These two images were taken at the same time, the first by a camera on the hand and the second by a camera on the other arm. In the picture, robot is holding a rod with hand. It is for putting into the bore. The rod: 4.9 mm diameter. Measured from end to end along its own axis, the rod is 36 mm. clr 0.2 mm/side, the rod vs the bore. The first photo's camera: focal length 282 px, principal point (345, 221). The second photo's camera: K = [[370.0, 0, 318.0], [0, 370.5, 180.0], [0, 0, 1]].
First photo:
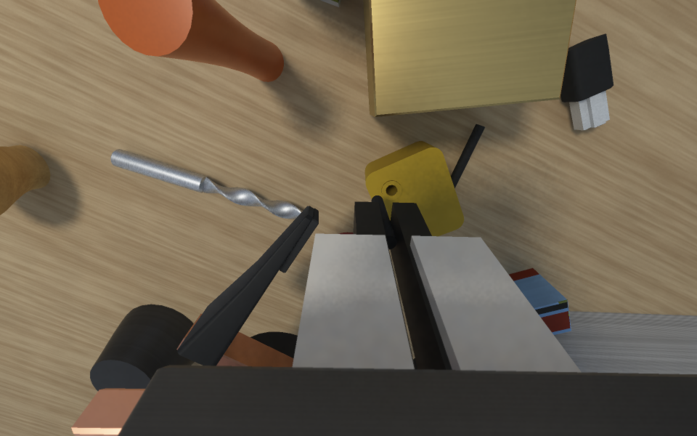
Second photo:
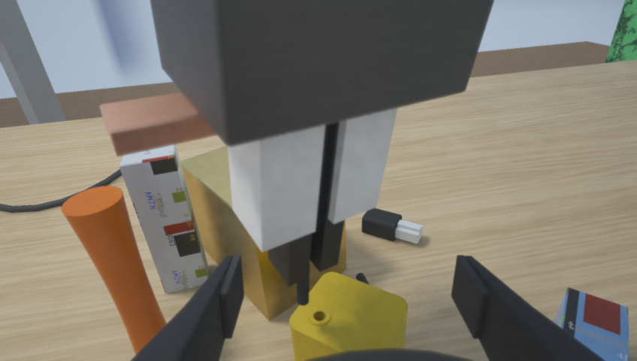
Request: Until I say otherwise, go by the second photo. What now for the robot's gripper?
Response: Tilt the rod's tail end 4.4 degrees left, pivoting on its tip. Move the rod 6.3 mm right and 4.2 mm away from the camera. Then guide it straight in.
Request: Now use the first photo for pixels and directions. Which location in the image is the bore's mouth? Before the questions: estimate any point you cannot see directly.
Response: (391, 190)
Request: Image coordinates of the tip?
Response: (377, 200)
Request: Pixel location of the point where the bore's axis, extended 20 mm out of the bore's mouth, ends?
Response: (396, 203)
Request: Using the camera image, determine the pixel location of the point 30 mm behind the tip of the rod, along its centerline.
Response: (386, 233)
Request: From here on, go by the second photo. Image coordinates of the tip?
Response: (303, 300)
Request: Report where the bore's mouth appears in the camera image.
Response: (319, 315)
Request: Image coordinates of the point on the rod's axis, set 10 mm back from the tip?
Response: (303, 283)
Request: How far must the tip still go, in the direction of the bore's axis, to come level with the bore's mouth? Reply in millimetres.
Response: 14.7 mm
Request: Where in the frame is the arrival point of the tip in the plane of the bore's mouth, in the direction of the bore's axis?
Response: (305, 325)
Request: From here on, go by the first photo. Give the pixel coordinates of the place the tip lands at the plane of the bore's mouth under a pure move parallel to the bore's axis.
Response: (375, 191)
